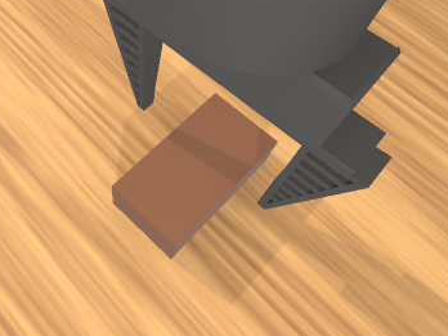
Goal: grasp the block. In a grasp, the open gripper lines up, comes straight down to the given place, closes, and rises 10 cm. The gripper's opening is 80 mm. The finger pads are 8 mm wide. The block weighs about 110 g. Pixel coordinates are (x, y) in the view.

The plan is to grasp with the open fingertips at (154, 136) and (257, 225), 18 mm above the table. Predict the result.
It's held firmly, and lifts cleanly.
